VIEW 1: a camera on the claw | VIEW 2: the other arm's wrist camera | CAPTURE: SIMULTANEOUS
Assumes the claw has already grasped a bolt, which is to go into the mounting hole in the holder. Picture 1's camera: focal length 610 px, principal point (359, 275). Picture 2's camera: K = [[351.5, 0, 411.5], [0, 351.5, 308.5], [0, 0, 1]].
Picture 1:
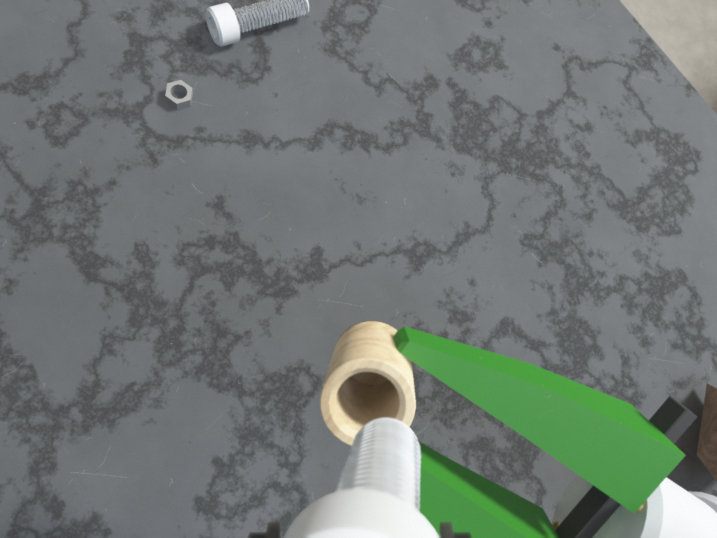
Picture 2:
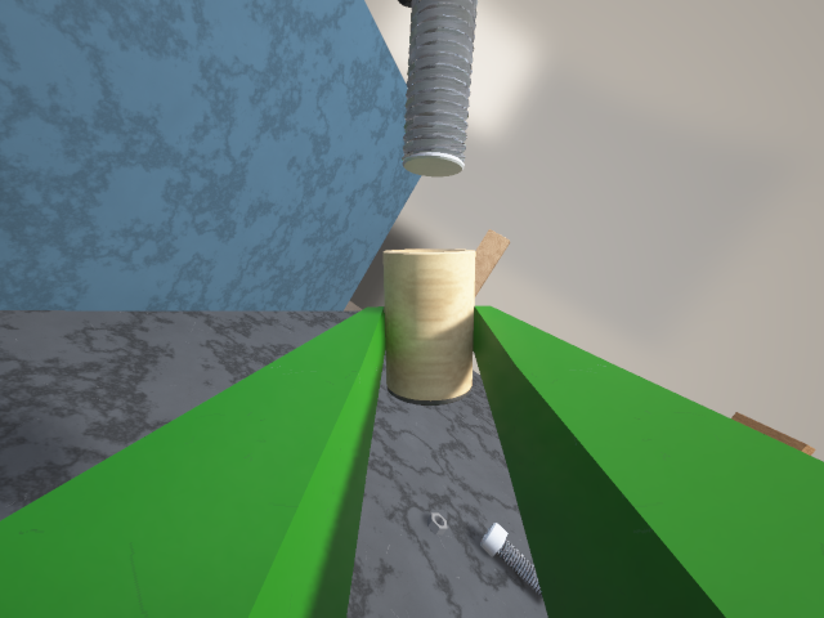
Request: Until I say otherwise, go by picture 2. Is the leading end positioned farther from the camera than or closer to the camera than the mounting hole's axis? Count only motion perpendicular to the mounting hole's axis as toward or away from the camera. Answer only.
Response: closer
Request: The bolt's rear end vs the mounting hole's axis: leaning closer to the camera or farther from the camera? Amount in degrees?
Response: farther, 7 deg
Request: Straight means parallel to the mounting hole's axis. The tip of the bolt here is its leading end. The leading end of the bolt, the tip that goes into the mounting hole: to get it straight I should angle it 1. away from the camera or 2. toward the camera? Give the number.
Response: 1
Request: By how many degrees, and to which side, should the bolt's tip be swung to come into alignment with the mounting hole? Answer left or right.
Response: 4 degrees, right
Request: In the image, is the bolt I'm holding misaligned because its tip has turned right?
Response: No
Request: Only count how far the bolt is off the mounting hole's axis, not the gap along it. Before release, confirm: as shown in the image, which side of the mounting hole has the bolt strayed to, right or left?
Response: Right
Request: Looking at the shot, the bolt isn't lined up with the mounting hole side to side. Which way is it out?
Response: Right
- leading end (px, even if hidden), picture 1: (386, 449)
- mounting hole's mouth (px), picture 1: (367, 404)
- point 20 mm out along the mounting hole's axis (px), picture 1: (364, 430)
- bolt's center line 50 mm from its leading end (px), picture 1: (371, 528)
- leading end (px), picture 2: (432, 168)
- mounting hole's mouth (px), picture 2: (428, 250)
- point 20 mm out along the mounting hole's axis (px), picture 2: (428, 190)
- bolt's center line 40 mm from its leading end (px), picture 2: (442, 32)
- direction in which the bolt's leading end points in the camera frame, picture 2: [-0.07, 0.99, 0.08]
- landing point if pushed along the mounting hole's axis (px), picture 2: (432, 251)
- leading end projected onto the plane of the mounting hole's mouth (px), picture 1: (387, 414)
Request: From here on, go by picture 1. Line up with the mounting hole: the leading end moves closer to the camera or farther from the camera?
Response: closer
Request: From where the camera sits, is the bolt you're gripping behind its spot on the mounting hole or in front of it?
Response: Behind
